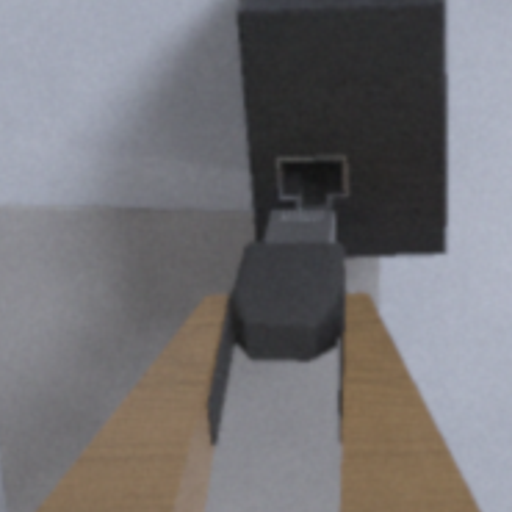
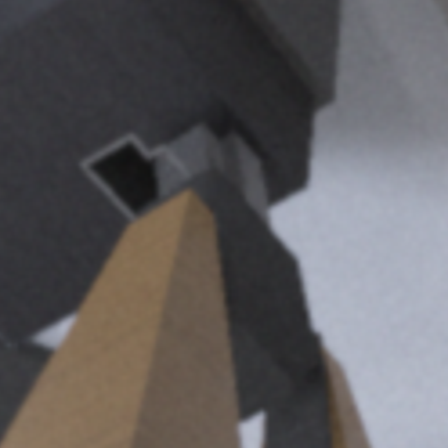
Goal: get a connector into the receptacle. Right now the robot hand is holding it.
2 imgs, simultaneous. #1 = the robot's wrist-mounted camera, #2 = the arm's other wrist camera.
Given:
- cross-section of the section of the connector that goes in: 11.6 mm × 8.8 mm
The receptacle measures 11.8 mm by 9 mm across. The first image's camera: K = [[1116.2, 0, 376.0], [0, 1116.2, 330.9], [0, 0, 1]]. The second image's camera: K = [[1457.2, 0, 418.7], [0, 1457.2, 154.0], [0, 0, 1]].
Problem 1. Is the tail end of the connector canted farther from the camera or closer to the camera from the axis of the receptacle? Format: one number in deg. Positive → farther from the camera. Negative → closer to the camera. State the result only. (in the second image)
-5
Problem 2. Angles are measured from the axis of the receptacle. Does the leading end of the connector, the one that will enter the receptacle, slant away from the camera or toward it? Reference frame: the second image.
away
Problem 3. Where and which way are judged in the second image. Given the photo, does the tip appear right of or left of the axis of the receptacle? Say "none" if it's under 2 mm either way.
right
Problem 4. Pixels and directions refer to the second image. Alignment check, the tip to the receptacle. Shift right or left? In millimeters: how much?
left, 7 mm
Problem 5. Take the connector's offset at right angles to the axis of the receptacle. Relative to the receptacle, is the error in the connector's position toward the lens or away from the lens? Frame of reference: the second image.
Toward the lens
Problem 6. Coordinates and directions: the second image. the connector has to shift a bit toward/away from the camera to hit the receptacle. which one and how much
away, 5 mm
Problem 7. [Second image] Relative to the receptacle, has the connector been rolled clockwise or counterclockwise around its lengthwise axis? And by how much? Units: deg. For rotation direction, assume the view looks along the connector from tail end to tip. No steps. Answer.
clockwise, 1 deg
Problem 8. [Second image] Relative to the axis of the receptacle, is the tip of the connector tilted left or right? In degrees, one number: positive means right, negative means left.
-9
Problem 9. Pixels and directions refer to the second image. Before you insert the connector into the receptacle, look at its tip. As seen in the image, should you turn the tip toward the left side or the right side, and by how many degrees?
The right side, 9 degrees
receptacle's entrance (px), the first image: [312, 177]
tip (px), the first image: [304, 225]
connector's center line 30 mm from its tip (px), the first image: [286, 316]
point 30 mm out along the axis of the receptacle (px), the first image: [304, 233]
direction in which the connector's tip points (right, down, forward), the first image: [0.05, -0.58, 0.82]
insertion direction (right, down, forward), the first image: [-0.01, -0.42, 0.91]
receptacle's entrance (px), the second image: [139, 186]
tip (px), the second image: [208, 170]
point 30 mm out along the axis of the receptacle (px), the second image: [96, 353]
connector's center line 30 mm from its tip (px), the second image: [229, 325]
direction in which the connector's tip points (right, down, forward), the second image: [-0.19, -0.51, 0.84]
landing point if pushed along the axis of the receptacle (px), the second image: [209, 164]
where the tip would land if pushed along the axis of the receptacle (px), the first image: [304, 223]
